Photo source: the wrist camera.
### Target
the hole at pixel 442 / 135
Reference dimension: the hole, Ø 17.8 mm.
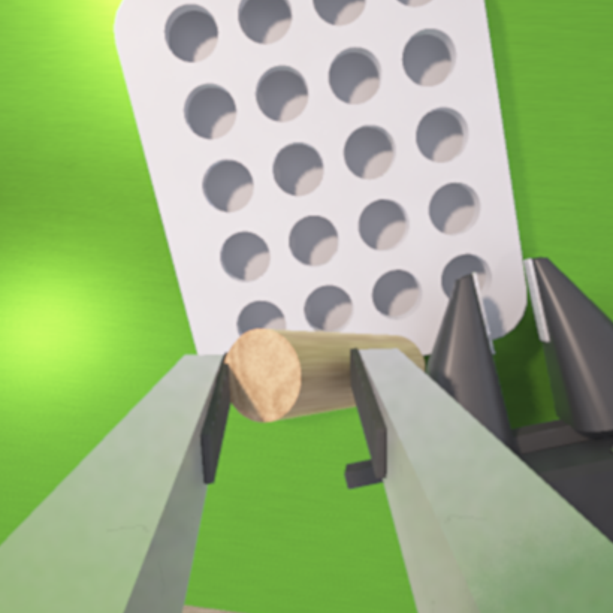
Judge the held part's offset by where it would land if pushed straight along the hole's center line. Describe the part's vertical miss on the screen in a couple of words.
Too far down

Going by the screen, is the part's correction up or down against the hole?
The correction is up on the screen.

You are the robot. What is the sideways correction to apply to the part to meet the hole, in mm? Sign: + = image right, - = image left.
+22.1 mm

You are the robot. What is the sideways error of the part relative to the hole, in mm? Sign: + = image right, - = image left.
-22.1 mm

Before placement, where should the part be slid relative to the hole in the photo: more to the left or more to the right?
It should be slid more to the right.

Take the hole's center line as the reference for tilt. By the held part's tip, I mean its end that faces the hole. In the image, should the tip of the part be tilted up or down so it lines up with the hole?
up

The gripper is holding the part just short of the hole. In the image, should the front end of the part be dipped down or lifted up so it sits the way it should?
up

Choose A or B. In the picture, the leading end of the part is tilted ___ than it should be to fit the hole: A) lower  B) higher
A

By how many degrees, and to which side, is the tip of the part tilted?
31° to the right

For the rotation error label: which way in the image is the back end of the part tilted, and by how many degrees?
Left, 31°
